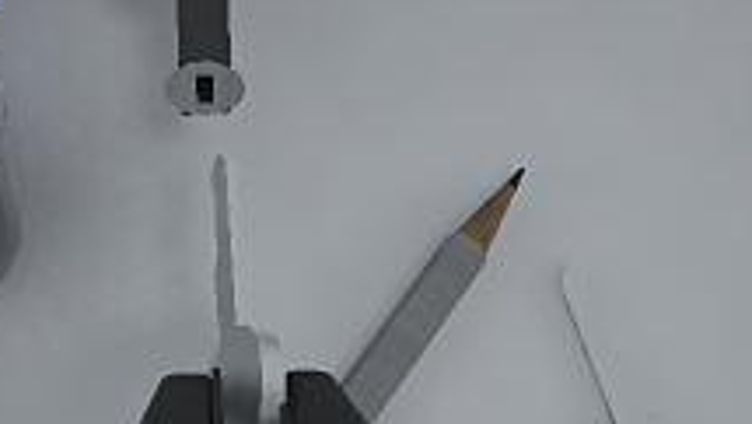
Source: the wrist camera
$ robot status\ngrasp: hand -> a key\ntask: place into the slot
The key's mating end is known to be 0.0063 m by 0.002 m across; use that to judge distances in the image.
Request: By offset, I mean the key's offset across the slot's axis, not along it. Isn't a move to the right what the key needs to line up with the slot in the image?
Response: No

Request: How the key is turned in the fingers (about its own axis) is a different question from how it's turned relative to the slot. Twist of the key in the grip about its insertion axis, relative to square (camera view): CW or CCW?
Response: CW

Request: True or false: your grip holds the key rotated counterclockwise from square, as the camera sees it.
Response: False

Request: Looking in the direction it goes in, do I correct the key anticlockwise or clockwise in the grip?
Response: anticlockwise

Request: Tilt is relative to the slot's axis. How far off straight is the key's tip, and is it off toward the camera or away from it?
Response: 10°, away from the camera

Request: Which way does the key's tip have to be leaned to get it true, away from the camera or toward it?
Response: Toward

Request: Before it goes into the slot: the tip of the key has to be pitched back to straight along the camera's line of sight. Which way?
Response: Toward the lens

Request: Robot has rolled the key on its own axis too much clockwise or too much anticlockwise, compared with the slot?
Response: clockwise

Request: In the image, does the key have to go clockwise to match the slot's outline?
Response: No.

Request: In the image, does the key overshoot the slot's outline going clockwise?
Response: Yes.
